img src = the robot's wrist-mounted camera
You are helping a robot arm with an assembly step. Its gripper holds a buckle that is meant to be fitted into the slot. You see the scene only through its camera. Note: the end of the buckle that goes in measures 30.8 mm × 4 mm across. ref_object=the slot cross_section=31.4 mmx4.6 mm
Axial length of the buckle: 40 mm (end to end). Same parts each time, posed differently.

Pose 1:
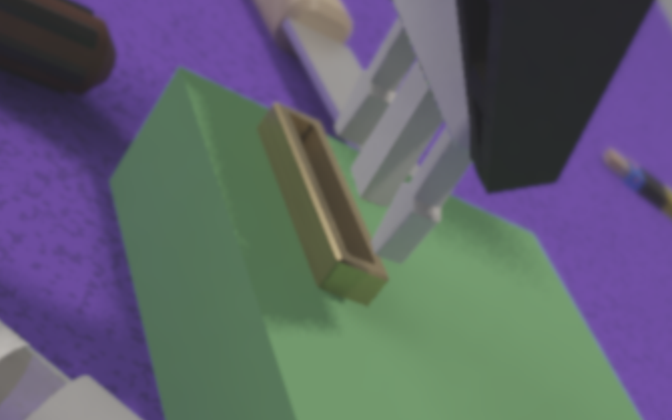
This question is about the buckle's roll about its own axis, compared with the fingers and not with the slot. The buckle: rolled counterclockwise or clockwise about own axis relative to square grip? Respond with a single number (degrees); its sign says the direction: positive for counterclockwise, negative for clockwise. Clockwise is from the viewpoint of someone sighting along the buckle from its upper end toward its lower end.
0
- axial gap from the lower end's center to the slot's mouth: 5 mm

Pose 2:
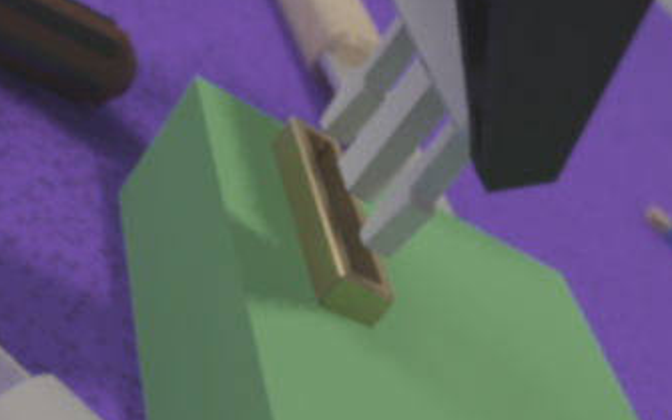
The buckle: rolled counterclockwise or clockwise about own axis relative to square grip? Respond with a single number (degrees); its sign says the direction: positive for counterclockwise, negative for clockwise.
0
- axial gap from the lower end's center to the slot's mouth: 3 mm

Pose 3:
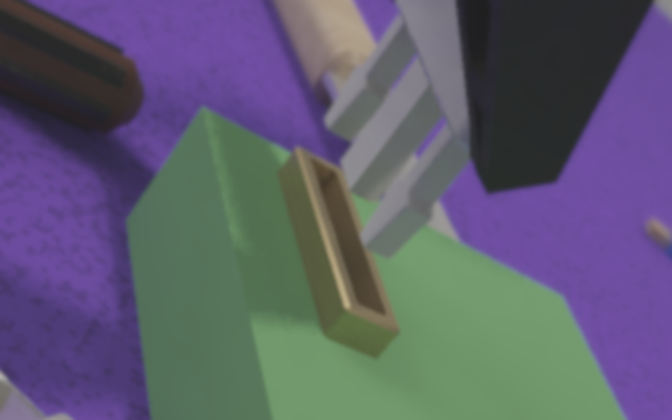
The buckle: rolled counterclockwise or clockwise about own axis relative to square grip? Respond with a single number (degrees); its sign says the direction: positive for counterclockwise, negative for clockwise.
0
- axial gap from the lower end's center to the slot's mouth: 6 mm

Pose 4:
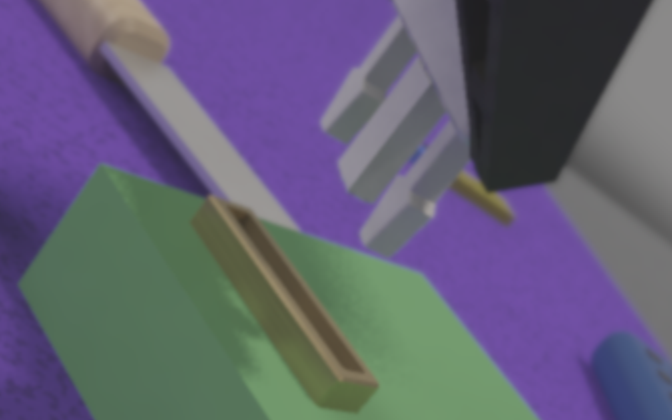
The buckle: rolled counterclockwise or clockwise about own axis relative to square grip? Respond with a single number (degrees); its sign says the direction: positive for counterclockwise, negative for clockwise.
0
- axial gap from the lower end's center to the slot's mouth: 15 mm

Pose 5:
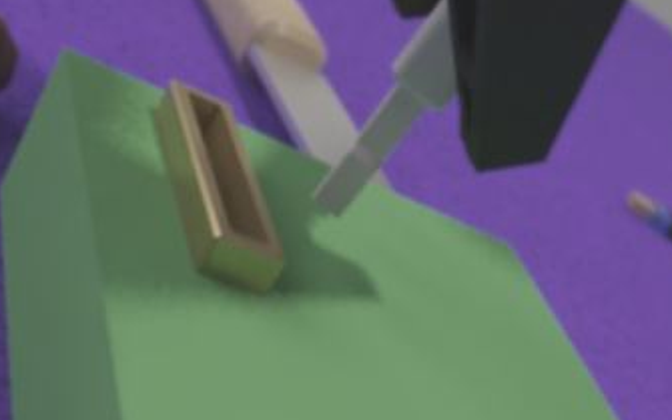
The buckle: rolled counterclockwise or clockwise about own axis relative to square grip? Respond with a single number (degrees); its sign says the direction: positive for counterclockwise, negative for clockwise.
-28
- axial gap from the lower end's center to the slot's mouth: 1 mm

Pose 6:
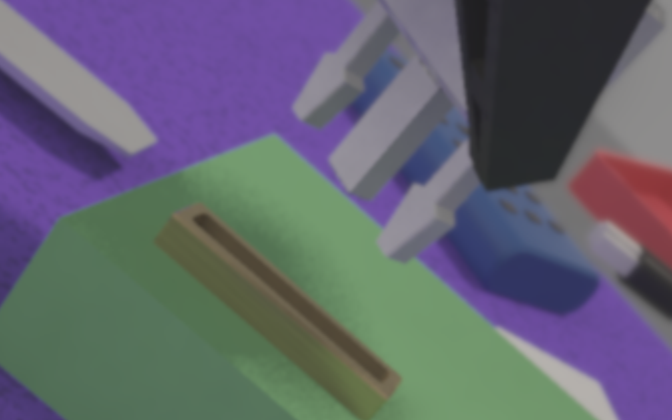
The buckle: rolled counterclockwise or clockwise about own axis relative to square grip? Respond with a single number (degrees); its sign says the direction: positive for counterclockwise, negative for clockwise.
17
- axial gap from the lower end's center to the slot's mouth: 15 mm

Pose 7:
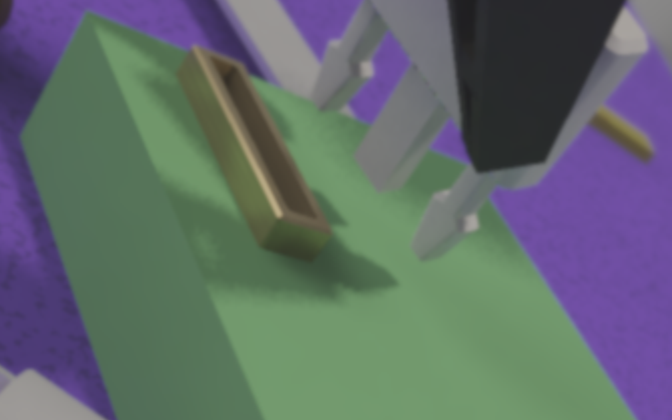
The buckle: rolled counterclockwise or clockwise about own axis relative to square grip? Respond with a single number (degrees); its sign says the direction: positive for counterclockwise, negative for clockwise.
28
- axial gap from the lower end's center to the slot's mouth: 3 mm

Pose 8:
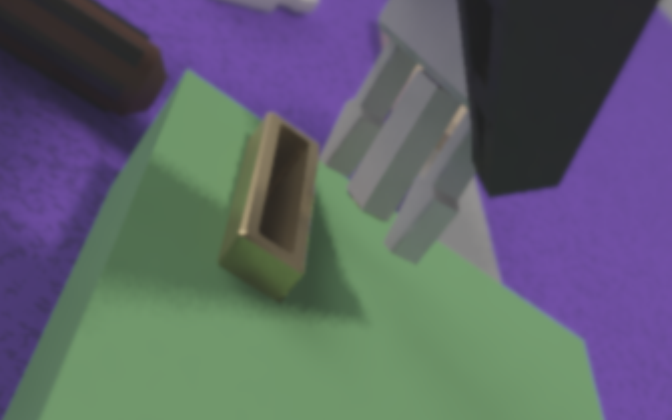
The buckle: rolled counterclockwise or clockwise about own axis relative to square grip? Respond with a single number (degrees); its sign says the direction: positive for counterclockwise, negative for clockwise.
0
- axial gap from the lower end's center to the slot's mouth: 3 mm
